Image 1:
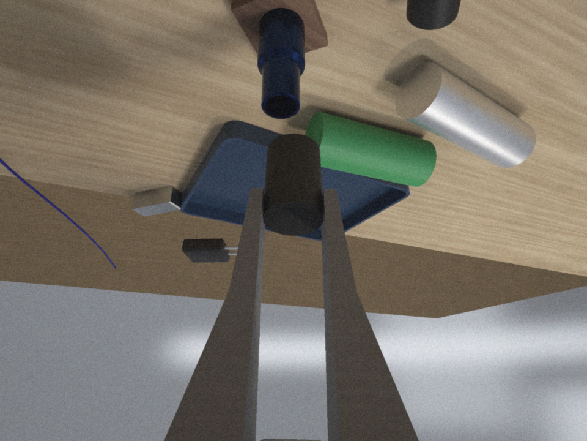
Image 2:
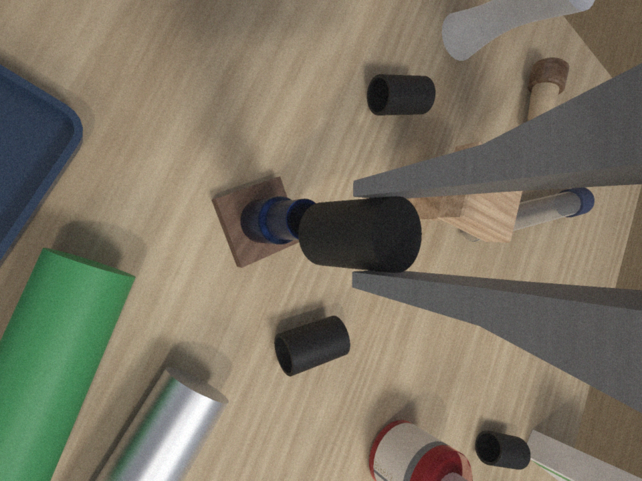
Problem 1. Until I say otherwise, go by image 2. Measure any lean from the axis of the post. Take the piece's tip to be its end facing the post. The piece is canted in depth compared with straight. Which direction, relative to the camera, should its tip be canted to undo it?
Away from the camera

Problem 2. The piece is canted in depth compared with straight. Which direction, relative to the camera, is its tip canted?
Toward the camera

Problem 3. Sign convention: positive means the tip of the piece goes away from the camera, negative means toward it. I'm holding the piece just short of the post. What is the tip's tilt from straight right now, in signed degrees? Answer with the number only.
-10

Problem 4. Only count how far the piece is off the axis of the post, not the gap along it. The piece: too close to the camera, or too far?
Too close

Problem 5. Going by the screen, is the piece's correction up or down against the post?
The correction is up on the screen.

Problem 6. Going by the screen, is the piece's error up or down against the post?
The error is down on the screen.
